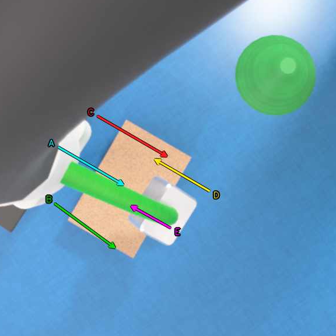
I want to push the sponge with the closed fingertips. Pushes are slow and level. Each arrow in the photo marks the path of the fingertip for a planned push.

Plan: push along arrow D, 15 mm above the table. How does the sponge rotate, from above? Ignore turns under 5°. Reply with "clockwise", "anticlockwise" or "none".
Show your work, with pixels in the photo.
The push goes from (209, 190) to (155, 159).
In the photo, it goes mostly left.
The center of mass is at (130, 188).
The push's line passes above the center of mass.
Pushing left, above the center of mass, turns it counterclockwise.
Answer: anticlockwise
